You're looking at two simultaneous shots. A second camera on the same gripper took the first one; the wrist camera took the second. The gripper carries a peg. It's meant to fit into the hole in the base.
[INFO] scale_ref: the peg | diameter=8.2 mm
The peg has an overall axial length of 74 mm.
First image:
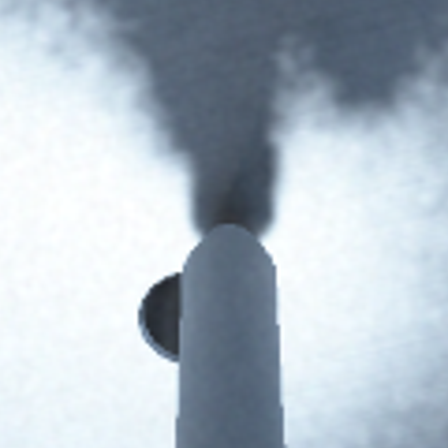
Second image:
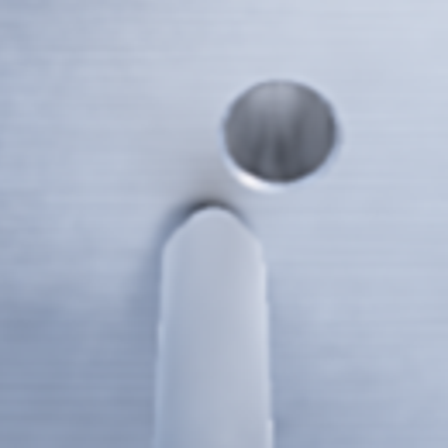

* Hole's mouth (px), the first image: (193, 318)
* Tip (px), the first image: (229, 247)
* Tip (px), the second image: (213, 233)
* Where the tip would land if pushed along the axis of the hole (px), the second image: (213, 220)
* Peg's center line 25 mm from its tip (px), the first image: (229, 408)
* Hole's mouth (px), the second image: (280, 137)
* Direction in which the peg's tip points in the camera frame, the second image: [0.00, -0.44, 0.90]
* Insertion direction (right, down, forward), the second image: [0.00, -0.44, 0.90]
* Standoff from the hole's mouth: 2.2 mm
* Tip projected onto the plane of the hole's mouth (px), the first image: (229, 234)
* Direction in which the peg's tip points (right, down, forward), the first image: [0.00, -0.44, 0.90]
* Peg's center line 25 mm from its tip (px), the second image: (213, 403)
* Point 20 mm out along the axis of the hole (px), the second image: (287, 259)

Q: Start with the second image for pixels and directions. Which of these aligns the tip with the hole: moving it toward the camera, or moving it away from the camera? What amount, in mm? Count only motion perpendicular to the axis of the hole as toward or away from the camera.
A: Toward, 7.5 mm

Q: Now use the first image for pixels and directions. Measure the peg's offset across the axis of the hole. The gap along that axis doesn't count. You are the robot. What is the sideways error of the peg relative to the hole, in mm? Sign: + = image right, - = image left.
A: +3.1 mm

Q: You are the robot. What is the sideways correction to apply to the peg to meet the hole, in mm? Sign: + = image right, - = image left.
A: -3.1 mm
